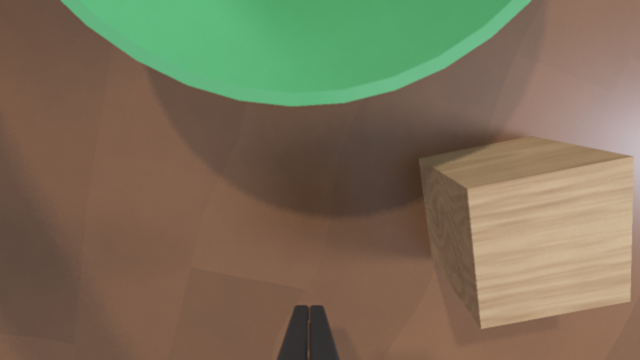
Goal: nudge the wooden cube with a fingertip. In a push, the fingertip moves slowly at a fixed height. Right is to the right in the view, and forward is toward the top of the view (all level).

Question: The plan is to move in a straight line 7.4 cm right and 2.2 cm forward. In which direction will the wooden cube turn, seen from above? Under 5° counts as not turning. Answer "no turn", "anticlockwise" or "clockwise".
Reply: anticlockwise

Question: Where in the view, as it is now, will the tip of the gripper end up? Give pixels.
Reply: [512, 256]

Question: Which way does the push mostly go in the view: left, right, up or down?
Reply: right

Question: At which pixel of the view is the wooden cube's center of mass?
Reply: [509, 219]

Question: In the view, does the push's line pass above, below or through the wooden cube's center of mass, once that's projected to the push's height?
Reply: Below it

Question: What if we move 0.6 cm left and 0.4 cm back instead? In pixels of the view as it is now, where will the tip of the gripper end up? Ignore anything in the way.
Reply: [293, 322]
